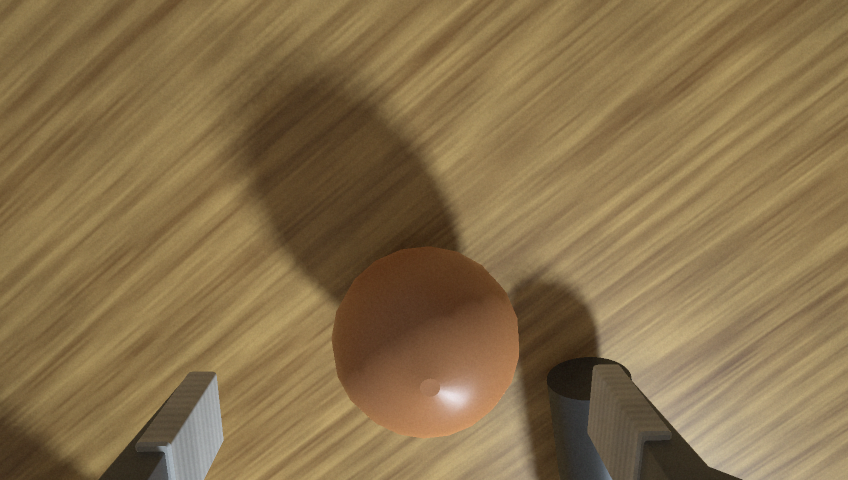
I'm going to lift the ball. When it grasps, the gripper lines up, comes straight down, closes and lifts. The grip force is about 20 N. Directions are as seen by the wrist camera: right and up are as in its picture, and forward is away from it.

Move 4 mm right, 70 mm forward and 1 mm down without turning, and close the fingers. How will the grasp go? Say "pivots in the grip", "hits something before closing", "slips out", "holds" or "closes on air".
holds

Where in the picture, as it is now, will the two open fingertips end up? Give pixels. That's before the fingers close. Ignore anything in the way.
(307, 347) and (540, 343)

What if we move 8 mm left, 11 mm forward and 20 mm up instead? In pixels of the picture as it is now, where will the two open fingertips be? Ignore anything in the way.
(201, 304) and (540, 300)

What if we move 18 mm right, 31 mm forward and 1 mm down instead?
(329, 374) and (621, 368)

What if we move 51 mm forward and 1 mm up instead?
(281, 352) and (540, 348)
